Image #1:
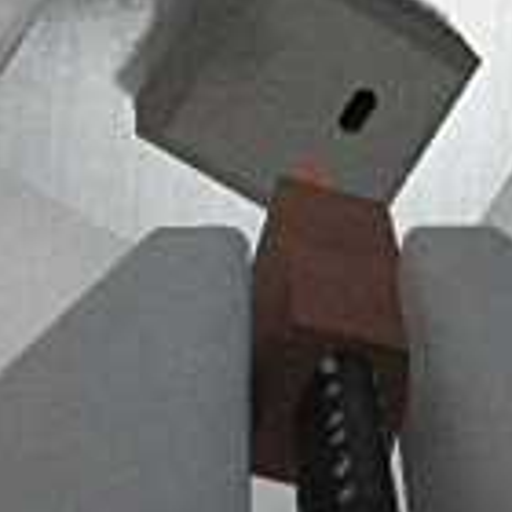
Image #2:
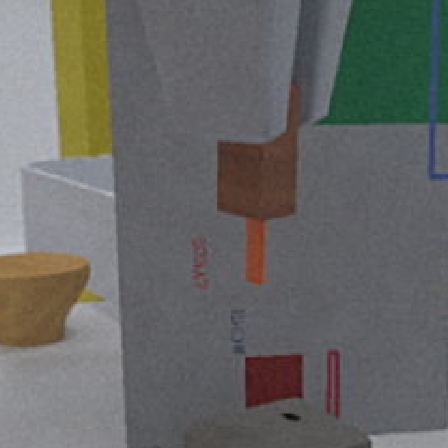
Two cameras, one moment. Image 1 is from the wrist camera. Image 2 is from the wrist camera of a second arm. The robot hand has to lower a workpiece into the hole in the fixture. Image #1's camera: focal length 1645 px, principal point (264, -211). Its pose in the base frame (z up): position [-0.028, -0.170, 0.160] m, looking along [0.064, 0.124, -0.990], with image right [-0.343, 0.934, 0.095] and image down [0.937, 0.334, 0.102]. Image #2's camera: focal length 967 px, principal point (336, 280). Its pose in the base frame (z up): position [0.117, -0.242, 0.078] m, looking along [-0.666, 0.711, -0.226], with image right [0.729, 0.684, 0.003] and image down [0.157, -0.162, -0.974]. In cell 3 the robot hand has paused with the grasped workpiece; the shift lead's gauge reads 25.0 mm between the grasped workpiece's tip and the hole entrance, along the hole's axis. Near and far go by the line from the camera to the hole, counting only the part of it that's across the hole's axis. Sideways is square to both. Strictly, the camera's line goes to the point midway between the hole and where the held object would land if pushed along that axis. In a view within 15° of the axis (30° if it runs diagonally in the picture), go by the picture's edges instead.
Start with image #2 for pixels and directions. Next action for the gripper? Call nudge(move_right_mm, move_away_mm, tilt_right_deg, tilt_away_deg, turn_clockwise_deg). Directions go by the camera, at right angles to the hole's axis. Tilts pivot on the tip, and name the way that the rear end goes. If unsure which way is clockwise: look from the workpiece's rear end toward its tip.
nudge(5.6, 5.9, -2, 5, 16)
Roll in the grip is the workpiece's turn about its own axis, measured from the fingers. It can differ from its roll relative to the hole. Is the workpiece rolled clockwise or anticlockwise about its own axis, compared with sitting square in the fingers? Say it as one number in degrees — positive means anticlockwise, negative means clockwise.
-17
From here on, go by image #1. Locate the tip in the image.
(304, 184)
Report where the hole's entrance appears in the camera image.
(357, 111)
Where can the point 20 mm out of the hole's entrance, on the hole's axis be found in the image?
(396, 187)
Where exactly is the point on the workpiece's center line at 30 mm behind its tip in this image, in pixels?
(332, 403)
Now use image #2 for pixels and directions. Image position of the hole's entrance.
(290, 416)
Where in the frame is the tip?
(255, 281)
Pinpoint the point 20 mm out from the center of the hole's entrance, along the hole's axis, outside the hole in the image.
(289, 302)
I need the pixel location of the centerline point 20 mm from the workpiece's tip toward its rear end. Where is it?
(257, 156)
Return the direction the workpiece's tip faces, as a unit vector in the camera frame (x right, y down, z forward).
[-0.04, 0.95, 0.31]
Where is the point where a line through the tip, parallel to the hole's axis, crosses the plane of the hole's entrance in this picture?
(257, 430)
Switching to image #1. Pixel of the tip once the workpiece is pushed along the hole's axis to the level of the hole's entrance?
(270, 88)
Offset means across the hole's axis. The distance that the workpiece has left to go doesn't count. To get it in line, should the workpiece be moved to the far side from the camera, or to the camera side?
To the far side from the camera, 5.2 mm.
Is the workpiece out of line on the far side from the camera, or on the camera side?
On the camera side, 5.2 mm.
